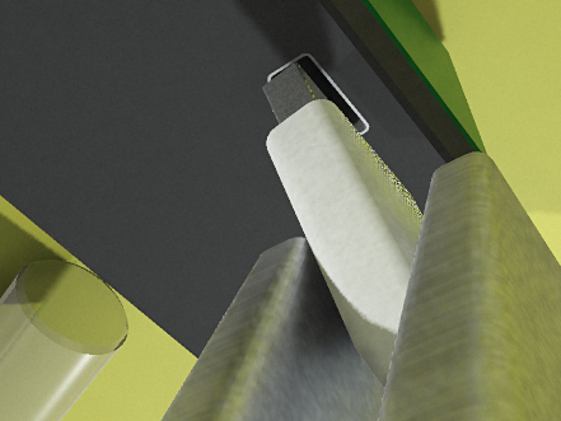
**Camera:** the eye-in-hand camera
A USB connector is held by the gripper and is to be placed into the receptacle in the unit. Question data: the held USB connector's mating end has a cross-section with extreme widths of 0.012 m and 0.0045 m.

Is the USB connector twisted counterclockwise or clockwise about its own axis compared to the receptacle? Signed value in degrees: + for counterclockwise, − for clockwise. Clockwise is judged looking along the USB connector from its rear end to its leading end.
0

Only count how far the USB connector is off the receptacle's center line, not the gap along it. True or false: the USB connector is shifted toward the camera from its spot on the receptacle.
True

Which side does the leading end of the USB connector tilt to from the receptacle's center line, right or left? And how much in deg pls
left, 8°

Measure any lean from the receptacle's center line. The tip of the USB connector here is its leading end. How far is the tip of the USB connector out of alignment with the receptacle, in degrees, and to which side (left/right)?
8 degrees, left

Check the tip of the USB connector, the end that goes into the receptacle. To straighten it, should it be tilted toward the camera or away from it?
Toward the camera

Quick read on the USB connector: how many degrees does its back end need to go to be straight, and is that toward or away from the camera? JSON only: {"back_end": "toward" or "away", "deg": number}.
{"back_end": "away", "deg": 4}

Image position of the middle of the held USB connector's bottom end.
(310, 110)

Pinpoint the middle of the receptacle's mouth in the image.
(319, 103)

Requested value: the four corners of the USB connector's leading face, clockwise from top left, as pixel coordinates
(260, 86), (295, 60), (357, 133), (324, 157)

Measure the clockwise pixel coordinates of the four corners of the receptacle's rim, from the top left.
(268, 78), (307, 54), (368, 127), (331, 149)

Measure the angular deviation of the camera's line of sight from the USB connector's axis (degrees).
34°

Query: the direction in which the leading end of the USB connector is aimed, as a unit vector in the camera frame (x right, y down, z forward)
[-0.32, -0.60, 0.73]

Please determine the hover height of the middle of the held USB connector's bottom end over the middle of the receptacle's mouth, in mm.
4 mm

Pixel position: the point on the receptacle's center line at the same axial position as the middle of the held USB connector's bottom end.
(324, 124)

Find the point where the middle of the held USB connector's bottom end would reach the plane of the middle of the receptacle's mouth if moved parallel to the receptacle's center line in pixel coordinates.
(305, 89)

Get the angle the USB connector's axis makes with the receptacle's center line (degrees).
9°

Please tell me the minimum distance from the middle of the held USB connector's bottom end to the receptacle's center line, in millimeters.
3 mm
